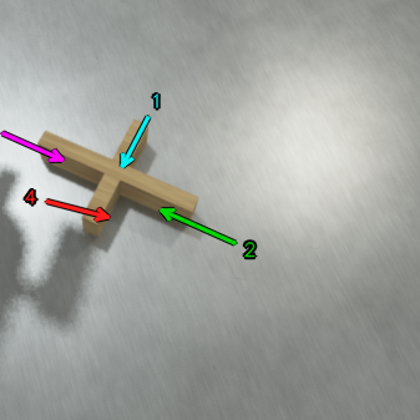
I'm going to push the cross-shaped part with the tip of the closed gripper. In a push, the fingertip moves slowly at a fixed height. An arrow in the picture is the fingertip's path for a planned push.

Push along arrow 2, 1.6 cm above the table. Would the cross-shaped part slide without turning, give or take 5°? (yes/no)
yes
